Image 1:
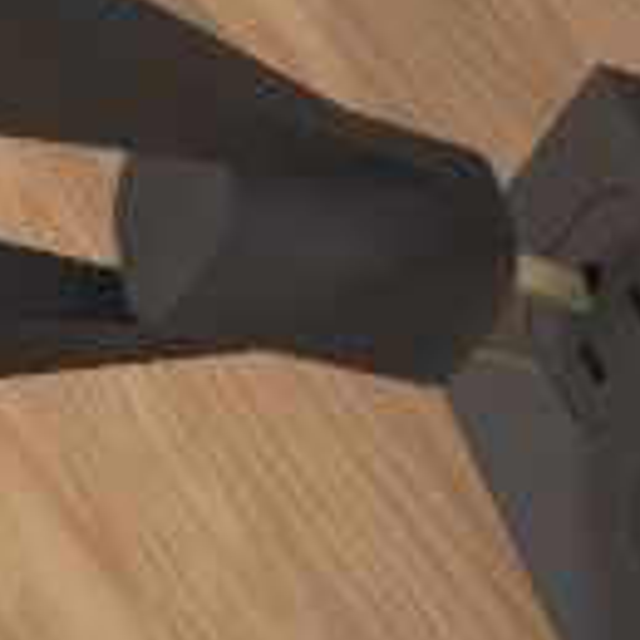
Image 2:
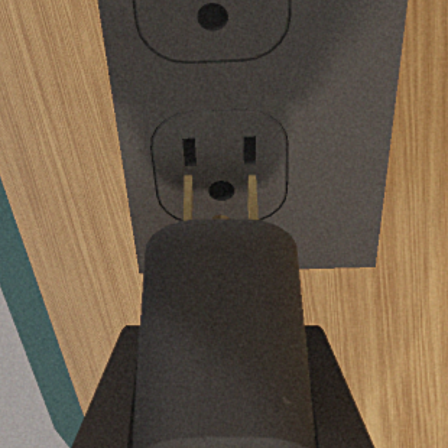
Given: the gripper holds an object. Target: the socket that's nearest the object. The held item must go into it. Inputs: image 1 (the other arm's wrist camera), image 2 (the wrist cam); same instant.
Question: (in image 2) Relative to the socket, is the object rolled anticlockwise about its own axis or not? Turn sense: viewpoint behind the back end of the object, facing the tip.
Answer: no
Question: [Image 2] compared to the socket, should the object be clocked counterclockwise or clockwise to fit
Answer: counterclockwise
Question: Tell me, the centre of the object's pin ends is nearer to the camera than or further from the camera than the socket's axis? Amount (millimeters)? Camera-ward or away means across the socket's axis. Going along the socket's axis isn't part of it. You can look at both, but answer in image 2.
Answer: 0 mm
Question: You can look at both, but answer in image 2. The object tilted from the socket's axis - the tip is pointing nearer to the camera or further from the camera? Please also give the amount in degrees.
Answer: nearer, 6.5°
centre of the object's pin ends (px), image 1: (551, 296)
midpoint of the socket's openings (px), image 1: (602, 308)
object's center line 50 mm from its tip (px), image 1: (240, 211)
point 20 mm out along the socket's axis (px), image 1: (497, 289)
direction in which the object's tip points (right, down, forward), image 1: [0.76, 0.18, 0.62]
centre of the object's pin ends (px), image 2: (220, 202)
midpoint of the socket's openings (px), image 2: (220, 170)
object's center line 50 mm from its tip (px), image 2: (223, 426)
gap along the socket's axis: 10 mm
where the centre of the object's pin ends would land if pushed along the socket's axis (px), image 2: (220, 171)
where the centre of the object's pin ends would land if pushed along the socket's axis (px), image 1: (602, 305)
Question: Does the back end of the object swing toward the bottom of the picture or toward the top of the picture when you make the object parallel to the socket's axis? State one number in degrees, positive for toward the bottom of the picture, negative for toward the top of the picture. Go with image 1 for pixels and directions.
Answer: +3.9
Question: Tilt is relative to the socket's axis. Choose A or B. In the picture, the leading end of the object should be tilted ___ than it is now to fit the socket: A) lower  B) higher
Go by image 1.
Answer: B
